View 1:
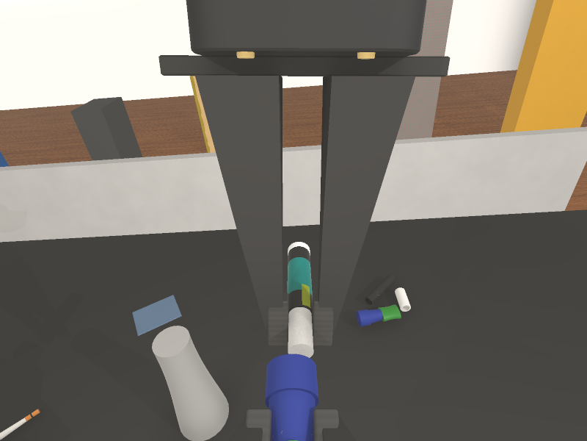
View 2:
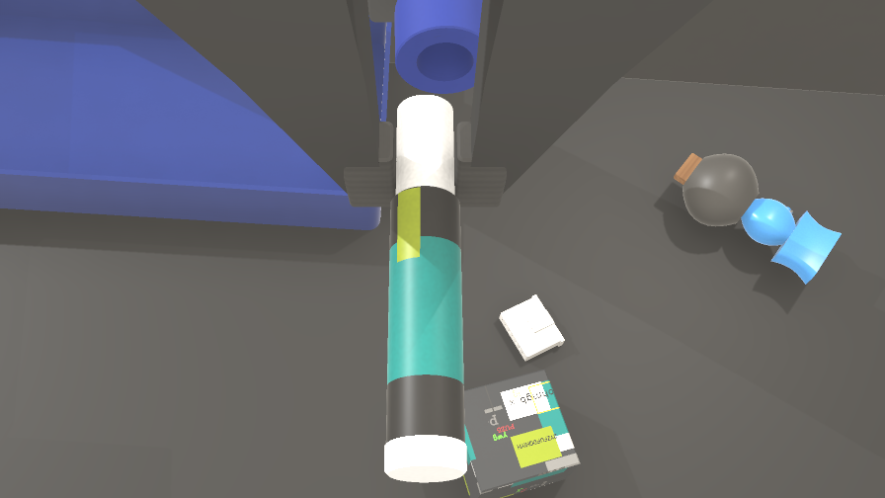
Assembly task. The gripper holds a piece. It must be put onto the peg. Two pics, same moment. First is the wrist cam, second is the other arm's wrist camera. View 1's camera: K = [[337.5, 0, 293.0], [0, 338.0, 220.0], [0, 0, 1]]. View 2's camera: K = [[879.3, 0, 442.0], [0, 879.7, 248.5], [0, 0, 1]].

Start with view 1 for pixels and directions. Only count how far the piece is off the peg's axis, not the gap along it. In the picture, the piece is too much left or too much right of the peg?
Too much left
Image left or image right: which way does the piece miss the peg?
Image left
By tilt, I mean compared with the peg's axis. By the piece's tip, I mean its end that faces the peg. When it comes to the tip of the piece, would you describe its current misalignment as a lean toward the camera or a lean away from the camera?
Toward
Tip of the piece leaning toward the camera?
Yes
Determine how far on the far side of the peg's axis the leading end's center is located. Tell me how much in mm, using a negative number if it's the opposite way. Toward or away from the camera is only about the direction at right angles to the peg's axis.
-3.3
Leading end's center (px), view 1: [291, 367]
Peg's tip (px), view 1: [300, 352]
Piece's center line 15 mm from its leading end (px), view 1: [292, 406]
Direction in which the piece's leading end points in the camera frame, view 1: [-0.02, -0.59, 0.81]
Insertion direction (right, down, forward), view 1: [0.00, -0.55, 0.84]
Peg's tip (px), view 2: [425, 111]
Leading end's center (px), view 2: [445, 62]
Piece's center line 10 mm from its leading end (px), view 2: [443, 24]
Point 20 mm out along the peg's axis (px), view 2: [425, 30]
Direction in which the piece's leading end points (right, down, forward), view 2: [0.03, 0.87, -0.49]
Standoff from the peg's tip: 9.3 mm
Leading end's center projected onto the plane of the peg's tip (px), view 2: [445, 101]
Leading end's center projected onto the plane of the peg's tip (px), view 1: [291, 347]
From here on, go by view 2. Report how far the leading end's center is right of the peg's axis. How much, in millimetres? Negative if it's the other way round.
3.9
